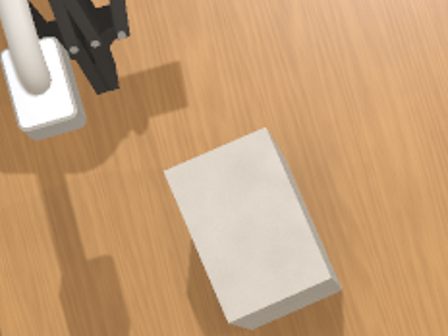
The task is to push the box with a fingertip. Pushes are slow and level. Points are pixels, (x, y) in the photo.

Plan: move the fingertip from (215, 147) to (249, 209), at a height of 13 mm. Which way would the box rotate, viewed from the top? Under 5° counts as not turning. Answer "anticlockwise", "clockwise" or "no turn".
no turn
